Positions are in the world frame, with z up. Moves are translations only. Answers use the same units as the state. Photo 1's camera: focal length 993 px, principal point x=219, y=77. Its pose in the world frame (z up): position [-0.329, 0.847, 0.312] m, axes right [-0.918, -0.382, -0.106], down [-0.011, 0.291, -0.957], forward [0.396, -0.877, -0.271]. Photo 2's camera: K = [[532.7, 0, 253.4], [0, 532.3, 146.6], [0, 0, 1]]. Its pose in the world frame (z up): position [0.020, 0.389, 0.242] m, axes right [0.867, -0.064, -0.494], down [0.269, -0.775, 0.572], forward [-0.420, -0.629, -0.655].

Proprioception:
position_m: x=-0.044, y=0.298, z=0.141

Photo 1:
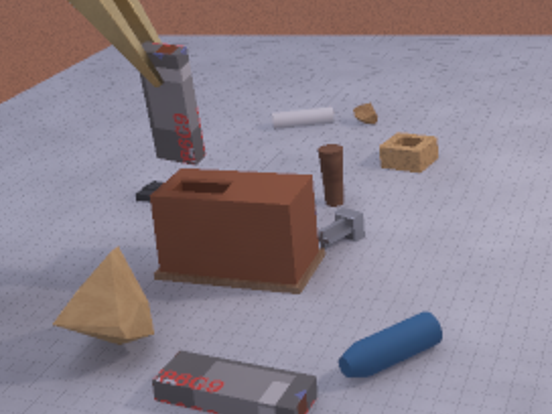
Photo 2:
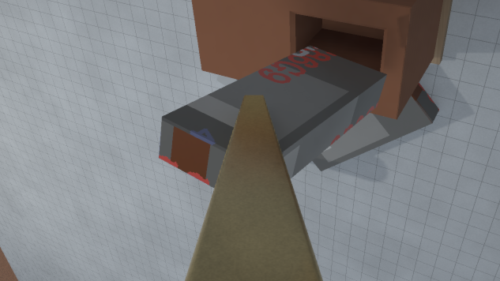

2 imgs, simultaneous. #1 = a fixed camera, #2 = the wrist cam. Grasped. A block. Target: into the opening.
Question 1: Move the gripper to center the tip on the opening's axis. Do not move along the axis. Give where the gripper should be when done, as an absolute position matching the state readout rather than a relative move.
x=-0.056, y=0.298, z=0.141
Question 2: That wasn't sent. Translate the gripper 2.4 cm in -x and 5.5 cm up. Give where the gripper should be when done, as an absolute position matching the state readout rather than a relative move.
x=-0.068, y=0.298, z=0.196
